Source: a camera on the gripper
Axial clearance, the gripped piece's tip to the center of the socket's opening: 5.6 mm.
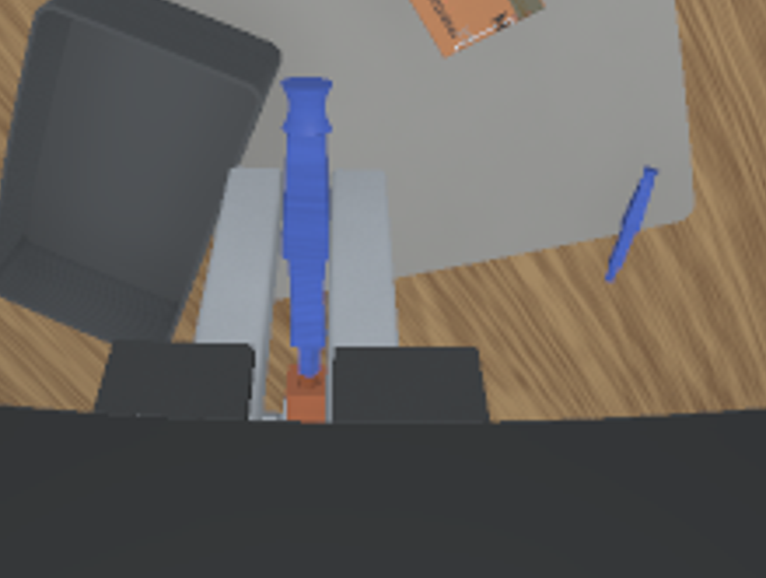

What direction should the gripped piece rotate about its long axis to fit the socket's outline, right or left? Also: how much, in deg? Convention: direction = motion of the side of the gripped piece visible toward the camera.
Can't tell exactly from this view: somewhere between 15° left and 37° right. I'd look again from closer, or from another side.

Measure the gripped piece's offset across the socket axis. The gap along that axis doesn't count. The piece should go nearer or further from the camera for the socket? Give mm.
Further, 1.9 mm.

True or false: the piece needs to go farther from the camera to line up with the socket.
True

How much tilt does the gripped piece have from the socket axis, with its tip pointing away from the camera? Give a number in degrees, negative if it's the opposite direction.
0
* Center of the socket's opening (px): [308, 379]
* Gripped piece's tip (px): [308, 370]
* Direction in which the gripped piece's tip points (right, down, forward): [-0.04, 0.81, 0.58]
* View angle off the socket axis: 42°
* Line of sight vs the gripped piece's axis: 43°
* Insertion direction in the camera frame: [-0.04, 0.81, 0.58]
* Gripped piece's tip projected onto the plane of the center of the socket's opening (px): [308, 385]
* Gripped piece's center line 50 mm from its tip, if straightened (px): [307, 200]
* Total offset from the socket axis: 1.9 mm
